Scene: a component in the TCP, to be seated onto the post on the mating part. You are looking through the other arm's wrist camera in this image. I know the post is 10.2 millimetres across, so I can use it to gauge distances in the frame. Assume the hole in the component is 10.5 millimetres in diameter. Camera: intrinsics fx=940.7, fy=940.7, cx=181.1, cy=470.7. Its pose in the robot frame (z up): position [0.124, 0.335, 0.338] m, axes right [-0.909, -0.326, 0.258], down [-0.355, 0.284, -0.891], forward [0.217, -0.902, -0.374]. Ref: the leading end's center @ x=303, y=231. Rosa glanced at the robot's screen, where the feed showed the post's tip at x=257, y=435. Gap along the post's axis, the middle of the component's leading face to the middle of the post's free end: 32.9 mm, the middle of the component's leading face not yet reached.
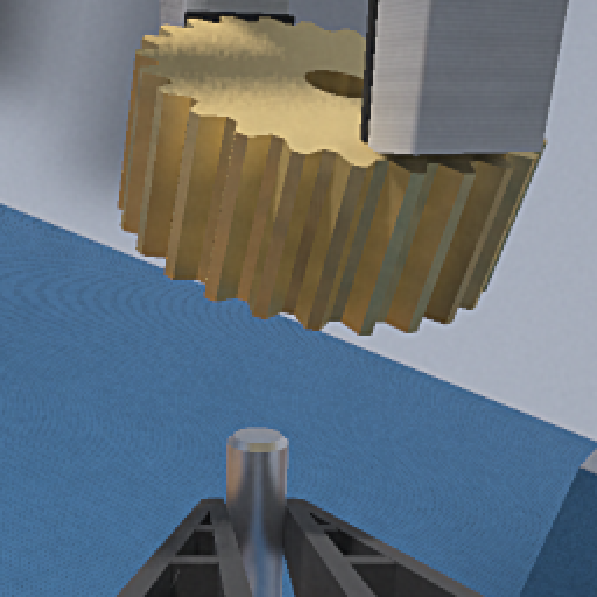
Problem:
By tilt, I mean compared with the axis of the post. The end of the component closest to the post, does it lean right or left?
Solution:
It leans left.
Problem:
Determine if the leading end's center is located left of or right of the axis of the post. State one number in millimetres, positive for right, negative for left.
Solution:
6.0
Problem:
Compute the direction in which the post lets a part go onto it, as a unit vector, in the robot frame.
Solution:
[-0.25, -0.06, -0.97]
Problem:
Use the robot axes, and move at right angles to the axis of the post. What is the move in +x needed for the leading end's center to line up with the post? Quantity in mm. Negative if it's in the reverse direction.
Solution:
5.4
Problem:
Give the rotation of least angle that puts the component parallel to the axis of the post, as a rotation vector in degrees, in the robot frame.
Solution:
[15, 15, -5]
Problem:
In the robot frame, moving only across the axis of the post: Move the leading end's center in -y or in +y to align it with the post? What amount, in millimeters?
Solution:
+y, 2.1 mm
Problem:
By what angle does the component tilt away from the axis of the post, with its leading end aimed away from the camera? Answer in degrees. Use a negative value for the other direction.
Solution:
18
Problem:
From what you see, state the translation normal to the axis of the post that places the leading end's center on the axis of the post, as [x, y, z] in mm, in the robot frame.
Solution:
[5.4, 2.1, -1.6]
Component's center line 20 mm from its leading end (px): x=337, y=100
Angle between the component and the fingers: 21 degrees
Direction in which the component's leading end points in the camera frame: [-0.15, 0.75, 0.64]
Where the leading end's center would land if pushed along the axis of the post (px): x=294, y=435
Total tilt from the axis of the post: 21 degrees
